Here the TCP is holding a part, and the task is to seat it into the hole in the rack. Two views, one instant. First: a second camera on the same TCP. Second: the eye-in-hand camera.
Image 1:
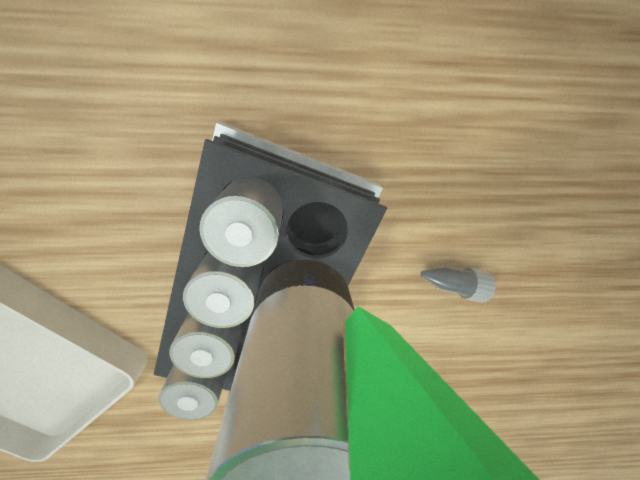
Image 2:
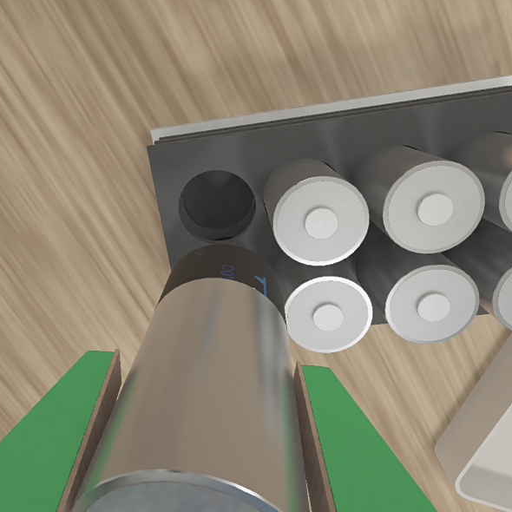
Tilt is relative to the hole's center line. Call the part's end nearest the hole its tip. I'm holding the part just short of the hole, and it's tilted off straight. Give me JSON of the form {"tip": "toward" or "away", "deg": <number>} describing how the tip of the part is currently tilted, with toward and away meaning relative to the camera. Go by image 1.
{"tip": "away", "deg": 4}

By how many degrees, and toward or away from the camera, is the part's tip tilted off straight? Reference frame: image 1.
4 degrees, away from the camera.

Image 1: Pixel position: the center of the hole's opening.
[317, 231]

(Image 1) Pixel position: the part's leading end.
[304, 301]

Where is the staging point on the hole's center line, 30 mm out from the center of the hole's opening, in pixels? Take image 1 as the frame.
[320, 257]

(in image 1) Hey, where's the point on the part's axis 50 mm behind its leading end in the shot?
[304, 440]

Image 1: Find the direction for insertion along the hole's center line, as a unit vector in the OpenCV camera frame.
[-0.06, -0.42, 0.90]

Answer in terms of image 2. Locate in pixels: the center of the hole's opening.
[217, 208]

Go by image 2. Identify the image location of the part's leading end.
[223, 296]

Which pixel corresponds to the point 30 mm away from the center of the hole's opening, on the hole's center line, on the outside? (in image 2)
[214, 233]

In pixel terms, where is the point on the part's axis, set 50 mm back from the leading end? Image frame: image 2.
[198, 476]

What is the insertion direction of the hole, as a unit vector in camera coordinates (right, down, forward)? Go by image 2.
[0.06, -0.28, 0.96]

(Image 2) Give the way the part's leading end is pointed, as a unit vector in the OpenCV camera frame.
[0.12, -0.32, 0.94]

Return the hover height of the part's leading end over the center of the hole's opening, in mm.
61.6 mm

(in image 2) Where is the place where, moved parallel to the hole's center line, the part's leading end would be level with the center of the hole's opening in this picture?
[226, 222]

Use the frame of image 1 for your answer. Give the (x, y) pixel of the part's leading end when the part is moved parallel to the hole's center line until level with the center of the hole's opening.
[303, 232]

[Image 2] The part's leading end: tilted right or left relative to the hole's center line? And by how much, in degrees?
Right, 3 degrees
